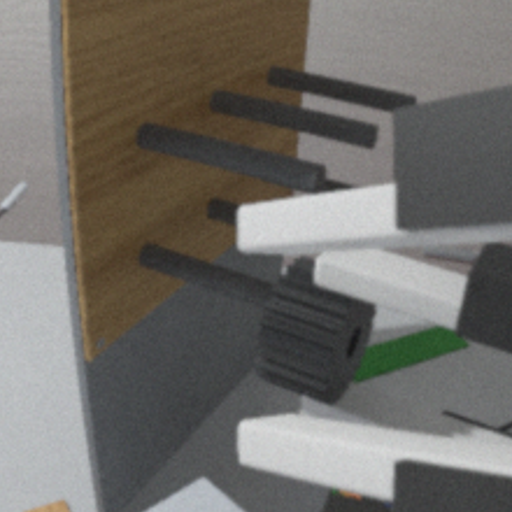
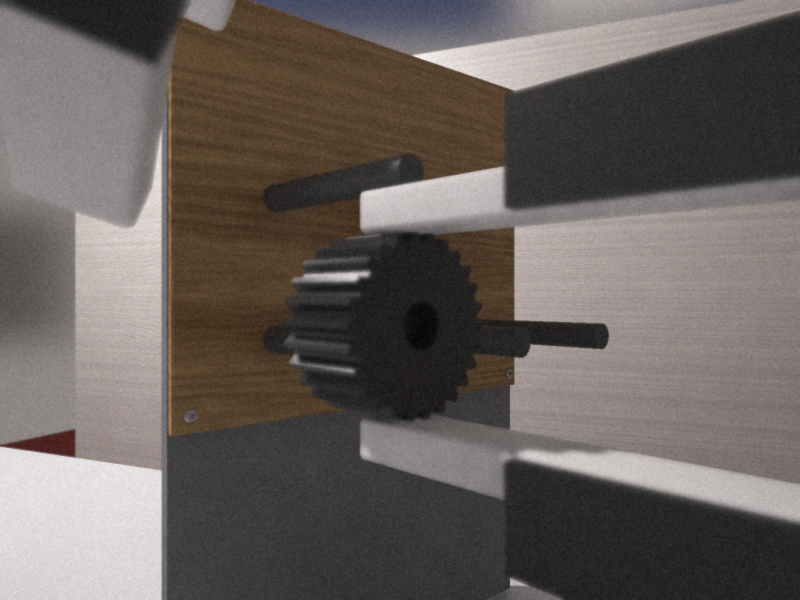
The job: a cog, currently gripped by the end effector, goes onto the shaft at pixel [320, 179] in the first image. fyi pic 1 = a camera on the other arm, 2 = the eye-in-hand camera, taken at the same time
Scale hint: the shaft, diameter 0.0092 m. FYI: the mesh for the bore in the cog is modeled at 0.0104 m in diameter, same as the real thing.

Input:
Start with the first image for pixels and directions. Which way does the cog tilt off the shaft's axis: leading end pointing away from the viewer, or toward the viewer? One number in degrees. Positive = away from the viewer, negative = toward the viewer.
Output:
0

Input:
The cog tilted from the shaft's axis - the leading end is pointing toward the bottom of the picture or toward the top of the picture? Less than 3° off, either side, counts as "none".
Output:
none

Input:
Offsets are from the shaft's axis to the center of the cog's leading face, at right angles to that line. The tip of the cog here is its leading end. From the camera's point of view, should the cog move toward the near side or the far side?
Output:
Toward the near side.

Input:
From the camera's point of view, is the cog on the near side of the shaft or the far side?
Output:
The far side.

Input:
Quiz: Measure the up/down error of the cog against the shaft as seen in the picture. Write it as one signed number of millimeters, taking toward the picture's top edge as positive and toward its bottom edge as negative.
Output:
-43 mm

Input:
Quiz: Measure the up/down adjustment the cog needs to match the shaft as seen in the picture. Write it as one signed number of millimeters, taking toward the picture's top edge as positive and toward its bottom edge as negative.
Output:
+43 mm
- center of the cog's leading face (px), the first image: [285, 318]
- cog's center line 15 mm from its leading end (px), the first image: [330, 334]
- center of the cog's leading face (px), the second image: [354, 322]
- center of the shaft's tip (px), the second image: [411, 171]
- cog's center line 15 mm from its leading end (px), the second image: [397, 325]
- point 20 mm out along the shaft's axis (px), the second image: [470, 159]
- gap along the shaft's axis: 1 mm
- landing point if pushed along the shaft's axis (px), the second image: [350, 322]
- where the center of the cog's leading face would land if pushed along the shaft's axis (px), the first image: [281, 317]

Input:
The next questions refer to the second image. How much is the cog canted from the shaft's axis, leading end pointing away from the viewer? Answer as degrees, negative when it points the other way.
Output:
0
